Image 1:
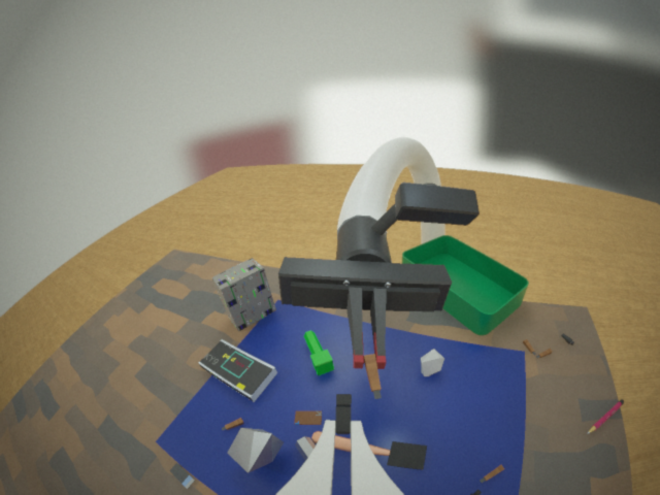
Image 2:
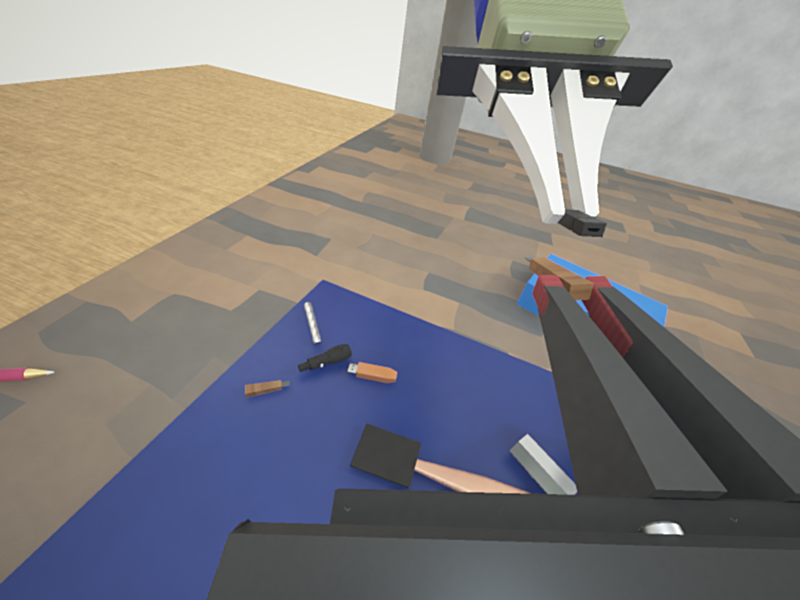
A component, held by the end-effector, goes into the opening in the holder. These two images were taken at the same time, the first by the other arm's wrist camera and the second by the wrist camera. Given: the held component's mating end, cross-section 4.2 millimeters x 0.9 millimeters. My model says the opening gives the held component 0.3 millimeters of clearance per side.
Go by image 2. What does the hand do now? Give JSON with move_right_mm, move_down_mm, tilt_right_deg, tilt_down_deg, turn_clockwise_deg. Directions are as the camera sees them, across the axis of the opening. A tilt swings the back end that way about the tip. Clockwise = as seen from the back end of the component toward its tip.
{"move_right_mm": 21.7, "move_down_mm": -10.6, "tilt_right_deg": -10, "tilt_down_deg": 0, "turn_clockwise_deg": 2}
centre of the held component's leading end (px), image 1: (378, 398)
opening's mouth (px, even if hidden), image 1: (343, 394)
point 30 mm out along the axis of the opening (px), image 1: (344, 349)
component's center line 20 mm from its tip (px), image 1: (371, 370)
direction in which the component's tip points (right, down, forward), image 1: [0.15, 0.71, -0.69]
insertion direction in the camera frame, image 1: [-0.02, 0.71, -0.70]
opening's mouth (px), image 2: (593, 229)
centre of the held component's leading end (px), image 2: (529, 257)
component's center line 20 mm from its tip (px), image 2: (560, 278)
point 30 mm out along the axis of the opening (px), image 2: (647, 257)
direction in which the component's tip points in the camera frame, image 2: [-0.16, -0.44, 0.89]
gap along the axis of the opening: 0 mm
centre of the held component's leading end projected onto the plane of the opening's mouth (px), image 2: (528, 257)
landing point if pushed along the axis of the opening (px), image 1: (378, 399)
